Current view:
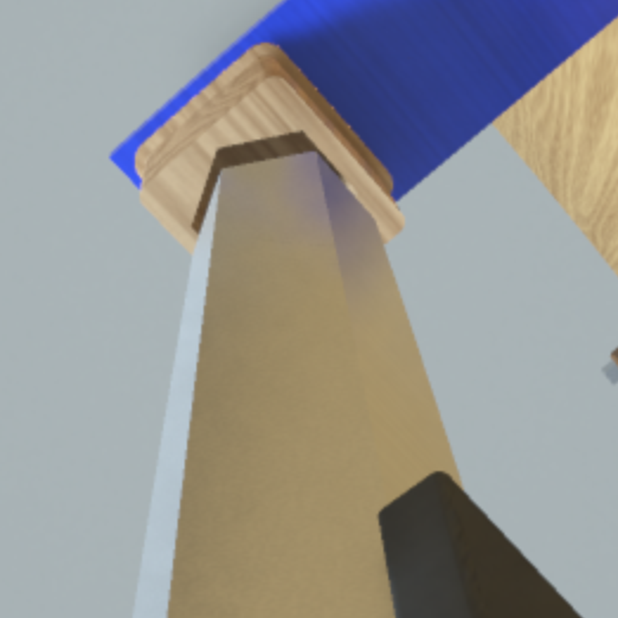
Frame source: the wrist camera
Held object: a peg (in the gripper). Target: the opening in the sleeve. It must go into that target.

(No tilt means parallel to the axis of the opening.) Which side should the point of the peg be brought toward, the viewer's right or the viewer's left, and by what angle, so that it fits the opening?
The viewer's left, 3°
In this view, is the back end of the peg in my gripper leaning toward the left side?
Yes
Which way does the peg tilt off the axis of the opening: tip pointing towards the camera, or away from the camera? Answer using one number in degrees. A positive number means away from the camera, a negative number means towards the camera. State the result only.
1
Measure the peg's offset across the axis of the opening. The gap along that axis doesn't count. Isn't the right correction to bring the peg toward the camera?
No
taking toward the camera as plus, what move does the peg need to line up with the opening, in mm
-1 mm
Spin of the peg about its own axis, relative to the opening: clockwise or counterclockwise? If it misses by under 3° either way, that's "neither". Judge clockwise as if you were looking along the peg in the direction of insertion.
neither
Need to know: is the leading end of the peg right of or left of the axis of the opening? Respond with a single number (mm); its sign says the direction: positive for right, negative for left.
0
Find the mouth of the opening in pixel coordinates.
(274, 209)
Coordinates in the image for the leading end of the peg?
(283, 236)
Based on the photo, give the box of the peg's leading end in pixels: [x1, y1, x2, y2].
[196, 153, 370, 314]
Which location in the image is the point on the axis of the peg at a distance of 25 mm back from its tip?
(288, 300)
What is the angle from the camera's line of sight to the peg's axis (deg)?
19
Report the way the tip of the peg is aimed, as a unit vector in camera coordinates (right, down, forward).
[0.00, -0.37, 0.93]
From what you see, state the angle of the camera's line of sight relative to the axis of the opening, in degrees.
18
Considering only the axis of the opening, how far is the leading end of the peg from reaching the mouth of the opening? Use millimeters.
17 mm
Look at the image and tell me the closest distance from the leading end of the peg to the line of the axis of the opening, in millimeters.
1
